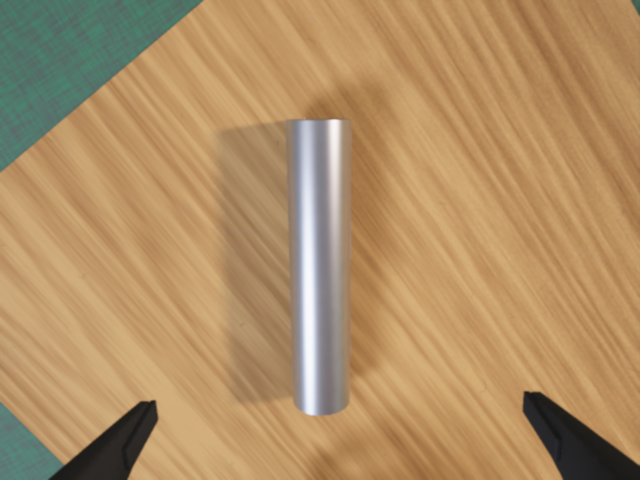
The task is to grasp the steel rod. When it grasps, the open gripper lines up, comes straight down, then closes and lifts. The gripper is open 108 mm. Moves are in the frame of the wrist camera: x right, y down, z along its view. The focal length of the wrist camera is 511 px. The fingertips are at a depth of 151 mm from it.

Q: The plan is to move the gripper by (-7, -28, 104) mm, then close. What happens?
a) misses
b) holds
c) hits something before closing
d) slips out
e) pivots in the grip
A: a

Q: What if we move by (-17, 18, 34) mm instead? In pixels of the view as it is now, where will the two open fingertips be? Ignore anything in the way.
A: (139, 427) and (437, 420)

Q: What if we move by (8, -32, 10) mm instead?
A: (191, 297) and (534, 287)

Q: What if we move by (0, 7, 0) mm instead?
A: (157, 433) and (522, 425)

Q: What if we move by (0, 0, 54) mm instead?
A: (200, 365) and (468, 358)
